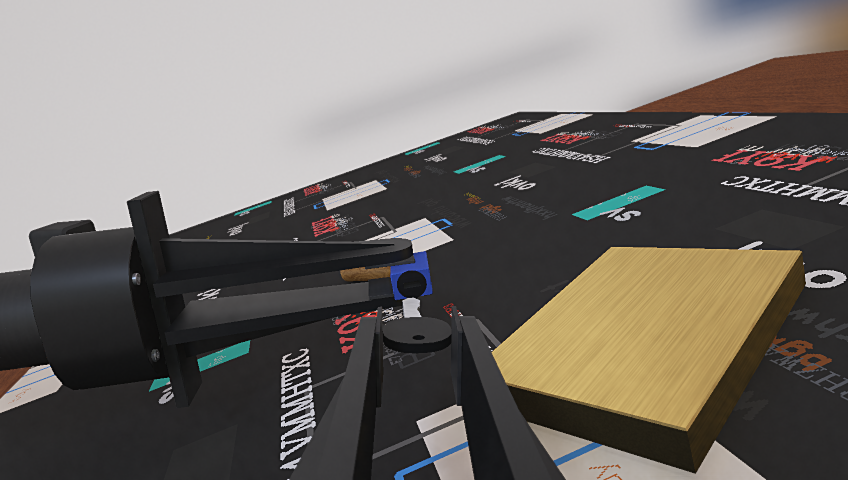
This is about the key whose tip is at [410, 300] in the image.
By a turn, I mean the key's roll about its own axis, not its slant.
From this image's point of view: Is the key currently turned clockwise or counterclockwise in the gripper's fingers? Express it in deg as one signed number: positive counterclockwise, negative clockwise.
0
